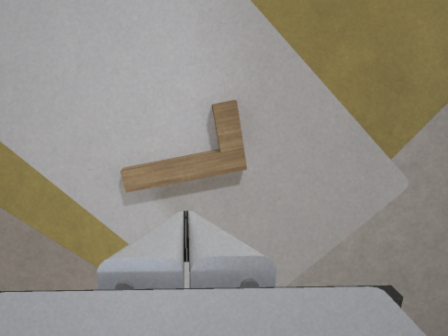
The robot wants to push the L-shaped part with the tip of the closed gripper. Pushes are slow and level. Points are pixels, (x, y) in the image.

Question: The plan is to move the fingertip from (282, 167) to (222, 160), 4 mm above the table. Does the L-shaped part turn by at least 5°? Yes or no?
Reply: No
